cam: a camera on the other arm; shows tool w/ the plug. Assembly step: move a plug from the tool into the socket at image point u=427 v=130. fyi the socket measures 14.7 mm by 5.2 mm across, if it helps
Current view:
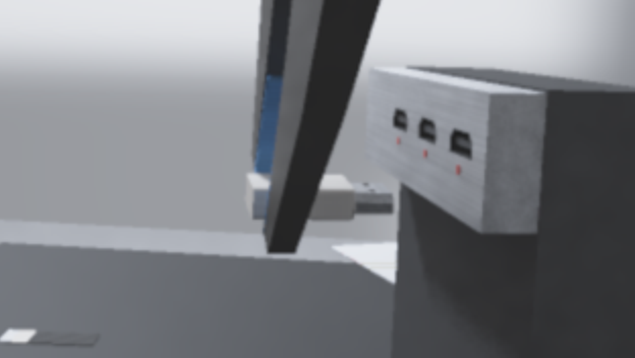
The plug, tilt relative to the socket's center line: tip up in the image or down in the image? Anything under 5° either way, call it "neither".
neither
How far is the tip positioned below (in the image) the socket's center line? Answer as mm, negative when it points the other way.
15.5
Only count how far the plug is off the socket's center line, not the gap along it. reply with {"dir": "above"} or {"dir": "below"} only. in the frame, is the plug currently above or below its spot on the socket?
{"dir": "below"}
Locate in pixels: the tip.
[387, 197]
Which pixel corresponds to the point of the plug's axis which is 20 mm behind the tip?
[300, 196]
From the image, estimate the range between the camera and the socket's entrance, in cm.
22.1 cm
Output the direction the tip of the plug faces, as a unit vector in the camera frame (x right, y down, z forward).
[0.99, 0.01, 0.12]
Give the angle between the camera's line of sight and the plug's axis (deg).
76
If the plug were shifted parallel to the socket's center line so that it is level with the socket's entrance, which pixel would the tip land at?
[423, 197]
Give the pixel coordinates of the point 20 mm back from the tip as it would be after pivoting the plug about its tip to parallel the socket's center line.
[300, 196]
